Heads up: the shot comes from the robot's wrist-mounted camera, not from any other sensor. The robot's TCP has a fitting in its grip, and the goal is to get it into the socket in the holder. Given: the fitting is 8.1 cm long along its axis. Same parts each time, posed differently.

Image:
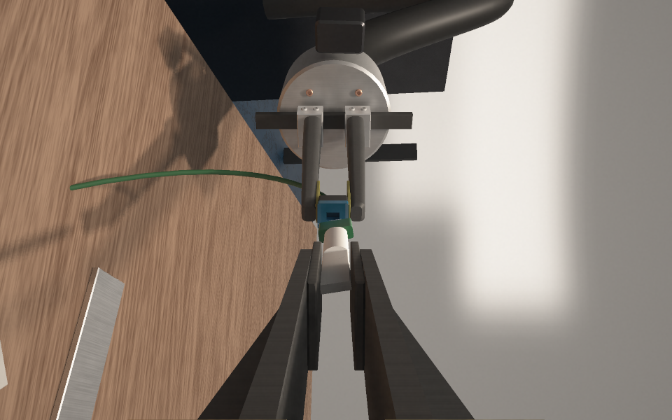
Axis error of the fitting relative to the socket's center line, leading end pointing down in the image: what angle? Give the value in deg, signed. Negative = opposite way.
0
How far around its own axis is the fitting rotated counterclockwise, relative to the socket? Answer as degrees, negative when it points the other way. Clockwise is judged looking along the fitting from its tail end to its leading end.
9

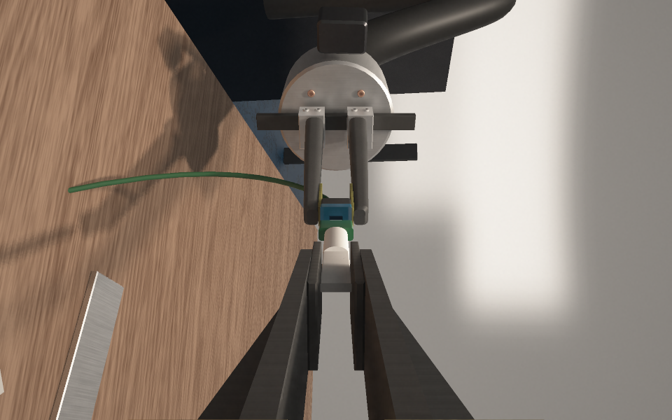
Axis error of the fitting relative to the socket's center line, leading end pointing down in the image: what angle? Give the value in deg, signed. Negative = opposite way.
0
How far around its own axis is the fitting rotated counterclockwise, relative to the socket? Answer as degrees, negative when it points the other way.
0

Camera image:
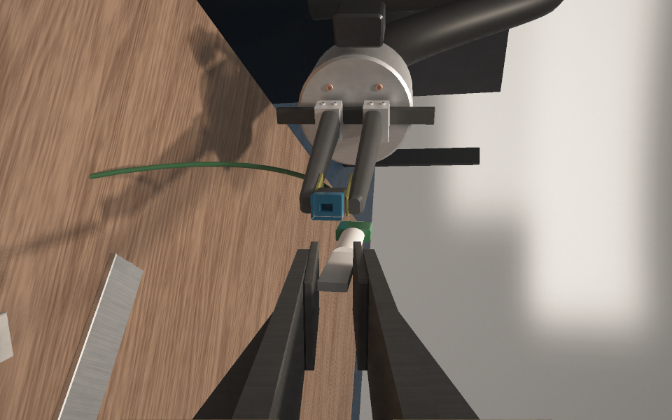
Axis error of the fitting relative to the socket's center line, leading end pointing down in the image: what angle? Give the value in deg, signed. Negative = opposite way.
0
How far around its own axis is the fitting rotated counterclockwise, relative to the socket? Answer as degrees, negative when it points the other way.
0

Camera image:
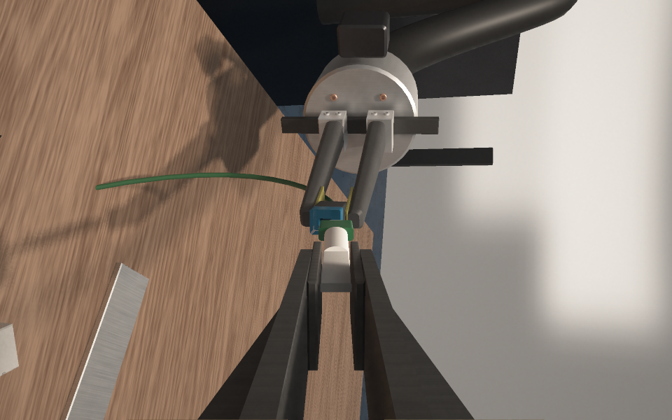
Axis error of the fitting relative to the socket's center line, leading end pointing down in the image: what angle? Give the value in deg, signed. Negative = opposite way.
0
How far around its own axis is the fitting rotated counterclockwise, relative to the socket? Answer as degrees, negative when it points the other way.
0

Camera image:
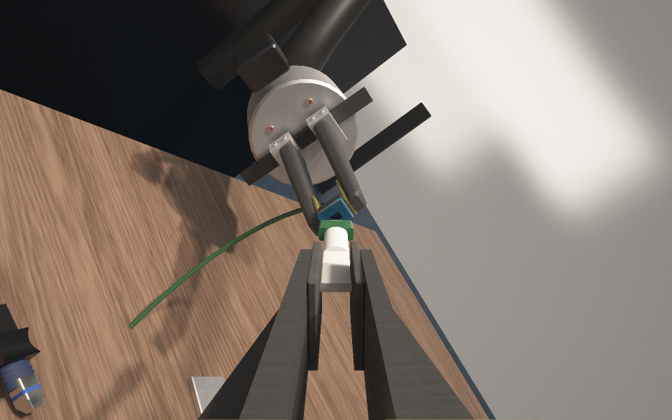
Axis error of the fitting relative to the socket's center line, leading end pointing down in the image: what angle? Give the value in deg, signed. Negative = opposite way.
-1
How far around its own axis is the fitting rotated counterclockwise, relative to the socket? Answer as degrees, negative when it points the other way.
-34

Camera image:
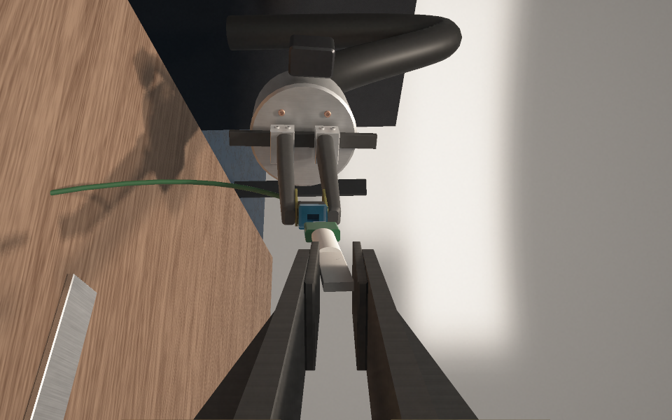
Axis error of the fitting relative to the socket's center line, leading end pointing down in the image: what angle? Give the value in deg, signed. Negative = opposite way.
-4
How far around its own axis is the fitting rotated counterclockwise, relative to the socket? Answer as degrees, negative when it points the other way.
1
